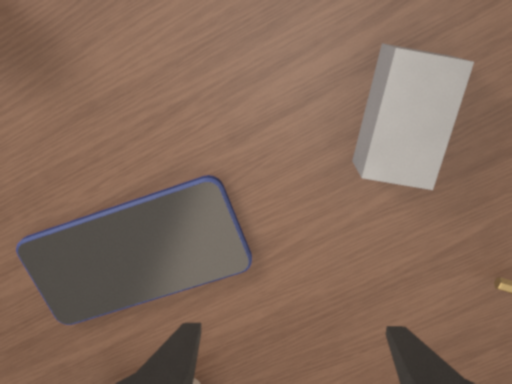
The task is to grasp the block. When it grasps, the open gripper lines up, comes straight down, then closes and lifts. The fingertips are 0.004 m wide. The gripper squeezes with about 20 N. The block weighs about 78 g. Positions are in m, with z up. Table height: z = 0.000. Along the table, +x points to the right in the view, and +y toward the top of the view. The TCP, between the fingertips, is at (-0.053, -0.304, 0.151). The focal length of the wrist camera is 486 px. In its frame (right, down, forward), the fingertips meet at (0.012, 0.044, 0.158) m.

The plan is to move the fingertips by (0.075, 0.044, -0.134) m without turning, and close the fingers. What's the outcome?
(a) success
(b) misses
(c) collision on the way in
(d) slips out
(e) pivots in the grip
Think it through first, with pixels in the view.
Open fingertips: (365, 111) and (475, 112)
Their height above the table: 0.016 m
Way in: clear.
The fingers overlap it by 0.015 m from their tips.
Width at the pads: 0.040 m
Once gripped, the pads press on it about 10° from head-on.
Weight: about 78 g
Center of mass: (407, 116), 0.003 m horizontally from the middle of where it's gripped
The pads can hold that.
Answer: a
